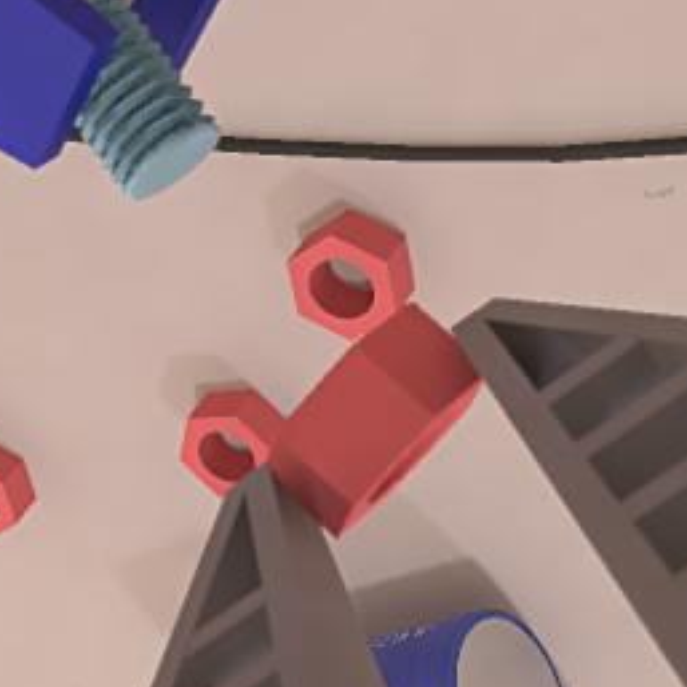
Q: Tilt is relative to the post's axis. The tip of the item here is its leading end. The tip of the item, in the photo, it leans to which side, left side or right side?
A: left
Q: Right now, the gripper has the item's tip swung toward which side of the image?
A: Left
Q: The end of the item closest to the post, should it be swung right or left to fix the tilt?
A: It should be swung right.
